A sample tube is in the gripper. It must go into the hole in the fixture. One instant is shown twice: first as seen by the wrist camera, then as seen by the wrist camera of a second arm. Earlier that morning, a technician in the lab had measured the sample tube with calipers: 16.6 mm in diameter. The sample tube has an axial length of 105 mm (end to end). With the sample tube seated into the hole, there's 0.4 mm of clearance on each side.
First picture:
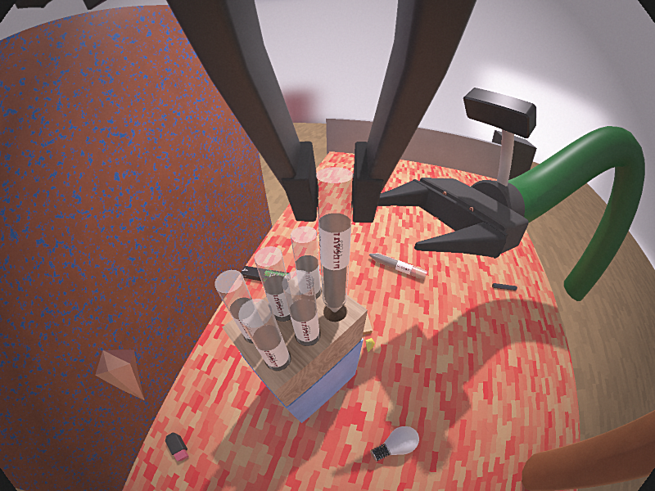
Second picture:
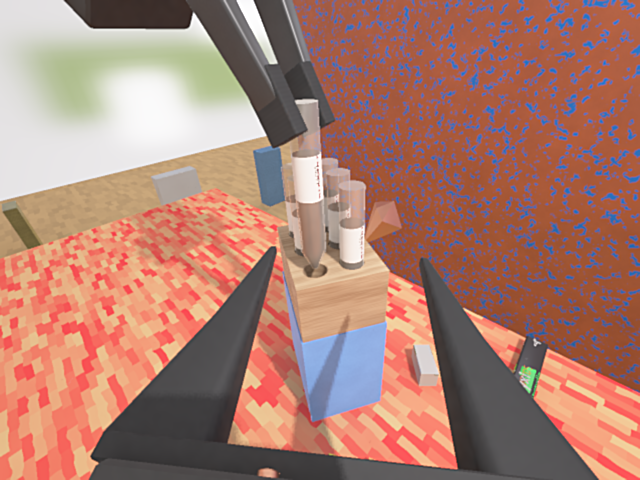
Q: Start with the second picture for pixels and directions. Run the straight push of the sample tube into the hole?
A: Yes. It's lined up and straight, so slide it straight in.
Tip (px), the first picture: (334, 309)
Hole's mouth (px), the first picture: (335, 311)
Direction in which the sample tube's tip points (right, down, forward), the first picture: [0.02, 0.74, 0.67]
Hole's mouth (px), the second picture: (315, 269)
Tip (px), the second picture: (315, 267)
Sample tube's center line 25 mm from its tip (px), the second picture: (312, 236)
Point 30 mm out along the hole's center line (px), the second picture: (312, 232)
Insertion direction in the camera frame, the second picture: [0.06, 0.85, 0.52]
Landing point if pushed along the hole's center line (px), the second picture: (315, 269)
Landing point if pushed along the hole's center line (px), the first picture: (334, 311)
